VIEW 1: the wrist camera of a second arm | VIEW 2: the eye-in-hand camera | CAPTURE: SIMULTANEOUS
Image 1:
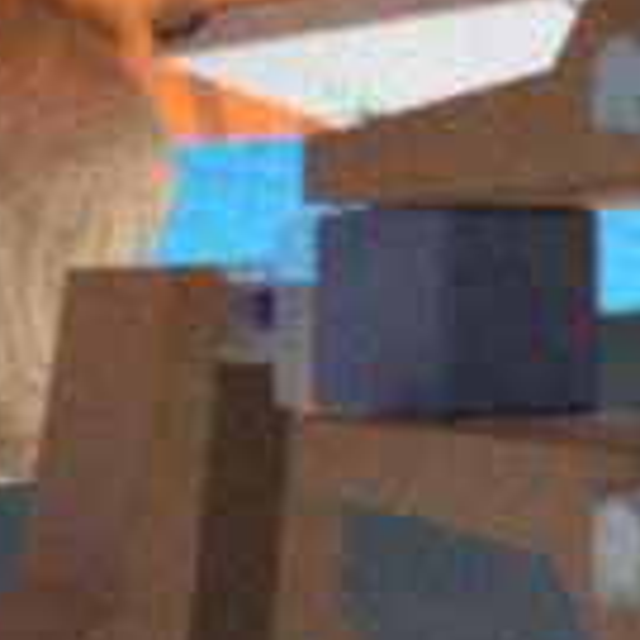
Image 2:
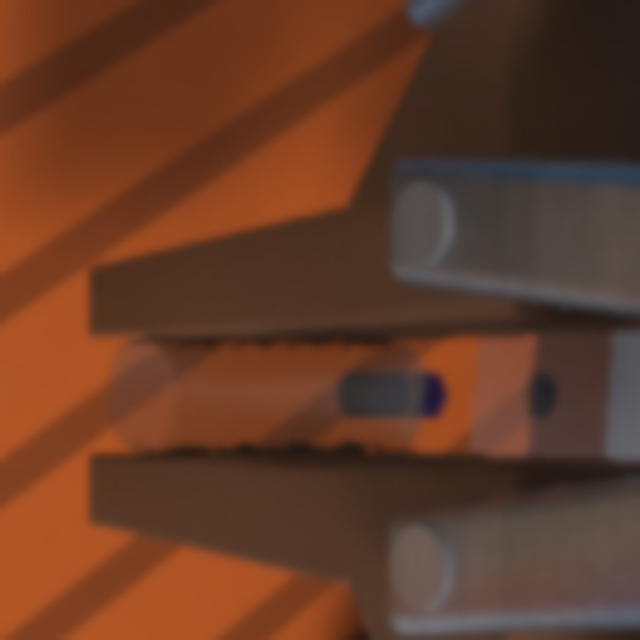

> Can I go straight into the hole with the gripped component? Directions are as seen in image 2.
Yes. It's lined up and straight, so push it straight in.
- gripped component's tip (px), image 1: (287, 311)
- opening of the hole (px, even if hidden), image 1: (353, 311)
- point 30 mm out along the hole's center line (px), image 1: (189, 311)
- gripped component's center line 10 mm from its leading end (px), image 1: (233, 311)
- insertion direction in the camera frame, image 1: [0.50, 0.00, -0.86]
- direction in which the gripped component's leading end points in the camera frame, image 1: [0.50, 0.00, -0.86]
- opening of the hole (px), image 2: (538, 394)
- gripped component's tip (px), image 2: (432, 394)
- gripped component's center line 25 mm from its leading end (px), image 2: (155, 396)
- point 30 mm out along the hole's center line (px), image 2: (224, 395)
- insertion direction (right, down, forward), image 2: [0.86, -0.01, 0.51]
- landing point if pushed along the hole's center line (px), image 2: (539, 394)
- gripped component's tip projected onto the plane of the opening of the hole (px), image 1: (352, 311)
